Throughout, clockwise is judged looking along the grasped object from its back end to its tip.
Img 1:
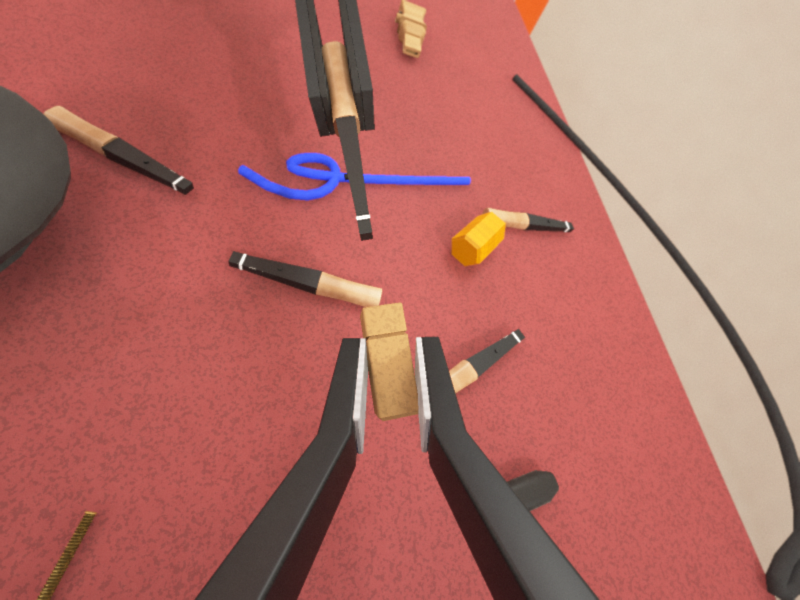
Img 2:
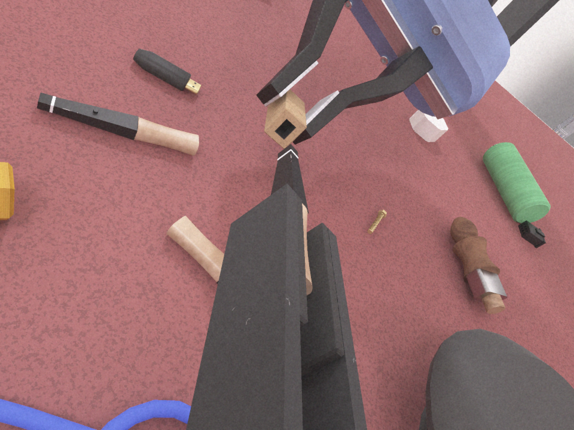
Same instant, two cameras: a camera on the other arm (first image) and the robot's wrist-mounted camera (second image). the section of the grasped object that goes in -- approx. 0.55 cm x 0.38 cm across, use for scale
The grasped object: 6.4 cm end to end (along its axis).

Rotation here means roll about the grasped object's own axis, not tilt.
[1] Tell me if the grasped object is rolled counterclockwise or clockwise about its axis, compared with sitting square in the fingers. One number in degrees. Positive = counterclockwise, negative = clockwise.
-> 0
